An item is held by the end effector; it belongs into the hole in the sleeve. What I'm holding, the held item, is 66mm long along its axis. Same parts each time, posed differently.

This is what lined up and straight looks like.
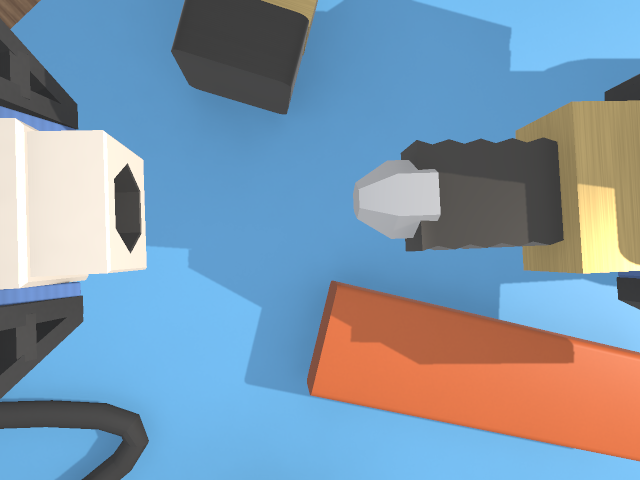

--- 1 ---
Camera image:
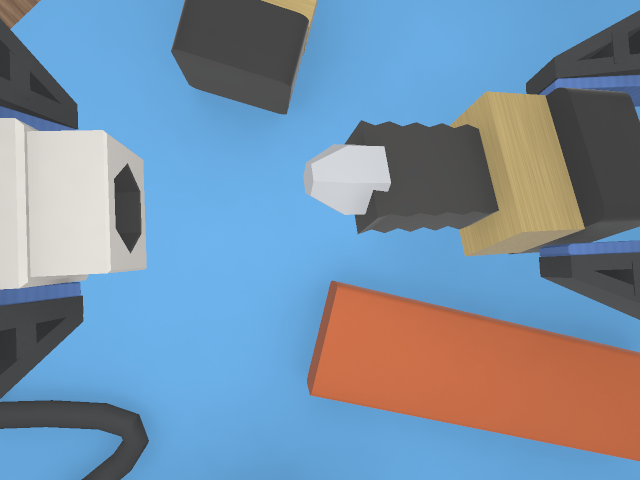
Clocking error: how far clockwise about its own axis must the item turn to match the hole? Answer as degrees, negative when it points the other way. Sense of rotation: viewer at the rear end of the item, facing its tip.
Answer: -14
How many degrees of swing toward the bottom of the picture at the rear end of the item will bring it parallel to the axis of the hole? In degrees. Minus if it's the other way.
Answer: -1
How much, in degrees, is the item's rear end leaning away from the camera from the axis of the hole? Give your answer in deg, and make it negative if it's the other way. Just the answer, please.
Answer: 12

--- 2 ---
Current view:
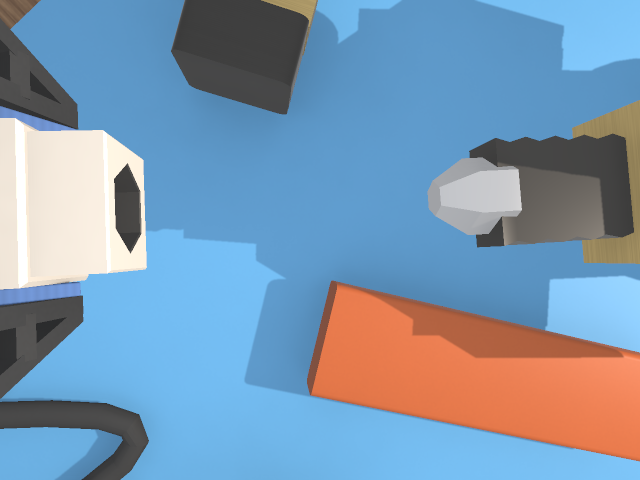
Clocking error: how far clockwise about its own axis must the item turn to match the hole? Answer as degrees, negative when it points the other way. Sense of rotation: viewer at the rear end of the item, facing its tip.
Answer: 0
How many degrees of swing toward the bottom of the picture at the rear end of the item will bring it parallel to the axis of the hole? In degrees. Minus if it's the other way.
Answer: 1
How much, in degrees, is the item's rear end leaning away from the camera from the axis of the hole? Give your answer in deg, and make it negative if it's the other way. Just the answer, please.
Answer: 2

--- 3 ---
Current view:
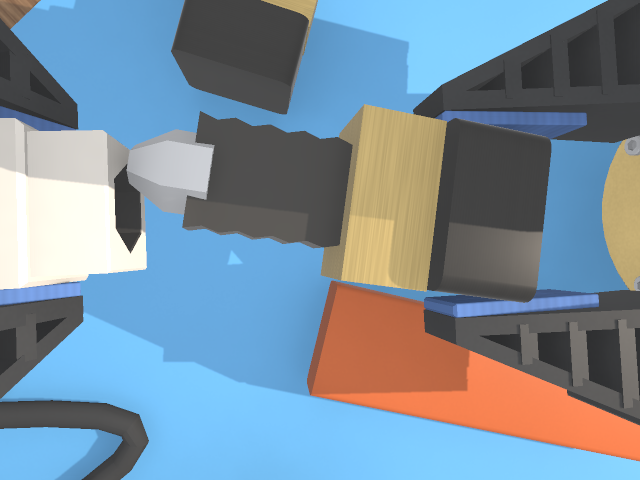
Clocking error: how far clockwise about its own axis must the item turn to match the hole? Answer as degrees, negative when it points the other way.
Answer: 0
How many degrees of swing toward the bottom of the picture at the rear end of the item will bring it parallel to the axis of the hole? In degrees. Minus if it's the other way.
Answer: -11
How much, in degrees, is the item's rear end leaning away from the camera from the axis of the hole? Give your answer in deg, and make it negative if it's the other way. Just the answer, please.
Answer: 3

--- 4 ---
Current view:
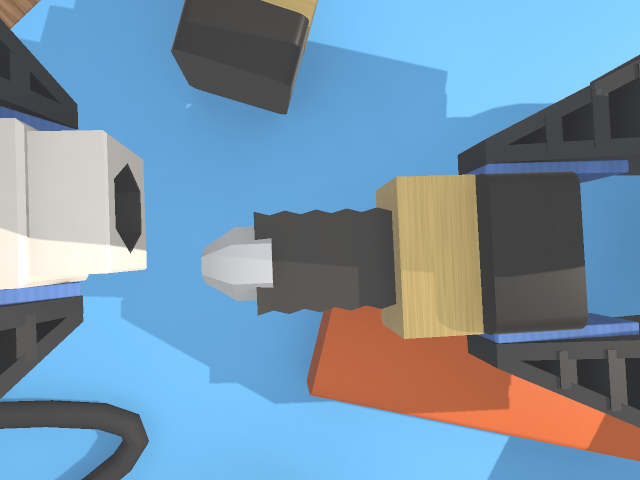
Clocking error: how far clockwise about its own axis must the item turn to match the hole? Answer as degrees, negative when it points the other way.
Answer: 0
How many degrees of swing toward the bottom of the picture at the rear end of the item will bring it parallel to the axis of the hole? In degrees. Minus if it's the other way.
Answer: 0
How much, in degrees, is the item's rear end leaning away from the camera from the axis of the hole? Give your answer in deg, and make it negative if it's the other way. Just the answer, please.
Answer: -1

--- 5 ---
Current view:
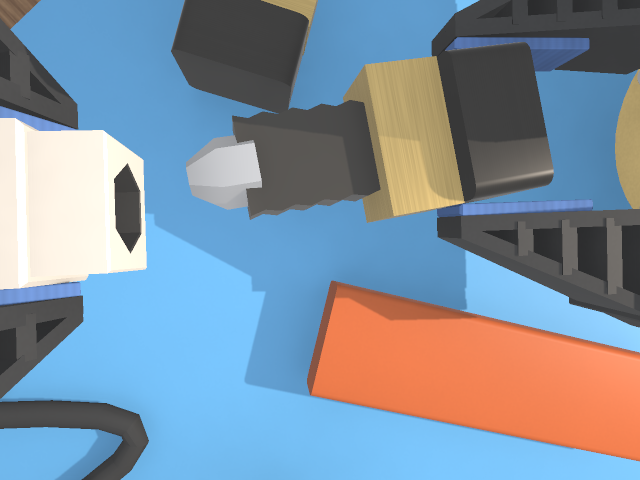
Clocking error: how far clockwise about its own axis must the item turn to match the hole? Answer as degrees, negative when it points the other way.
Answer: 1
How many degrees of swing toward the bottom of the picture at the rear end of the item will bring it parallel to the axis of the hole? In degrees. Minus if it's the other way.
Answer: 8
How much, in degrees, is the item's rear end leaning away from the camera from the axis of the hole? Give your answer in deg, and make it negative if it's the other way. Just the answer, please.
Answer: 6

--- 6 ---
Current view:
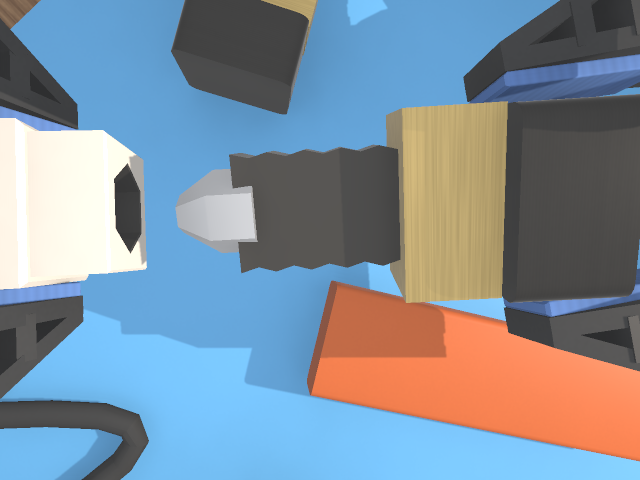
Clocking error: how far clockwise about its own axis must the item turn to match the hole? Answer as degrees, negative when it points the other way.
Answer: 14
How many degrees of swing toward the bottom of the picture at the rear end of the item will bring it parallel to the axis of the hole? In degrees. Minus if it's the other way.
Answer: 1
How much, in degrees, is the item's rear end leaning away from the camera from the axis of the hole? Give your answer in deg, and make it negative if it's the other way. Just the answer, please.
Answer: -7

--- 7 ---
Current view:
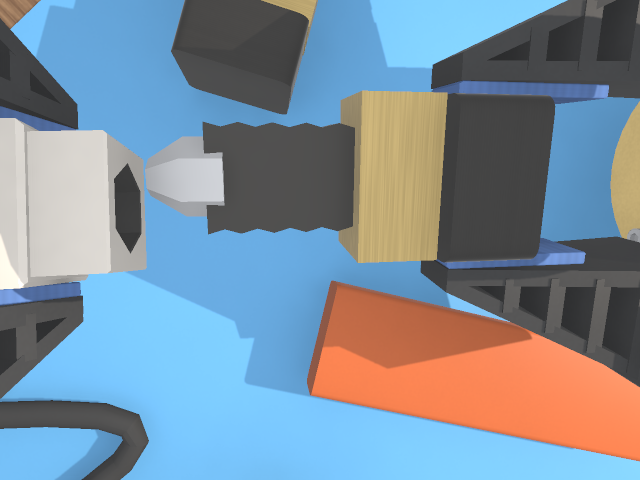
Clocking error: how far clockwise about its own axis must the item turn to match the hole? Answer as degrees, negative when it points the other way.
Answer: 15
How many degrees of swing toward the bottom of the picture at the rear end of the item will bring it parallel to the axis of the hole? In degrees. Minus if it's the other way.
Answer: -1
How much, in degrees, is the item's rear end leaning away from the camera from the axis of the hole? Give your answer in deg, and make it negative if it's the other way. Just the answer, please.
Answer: 3
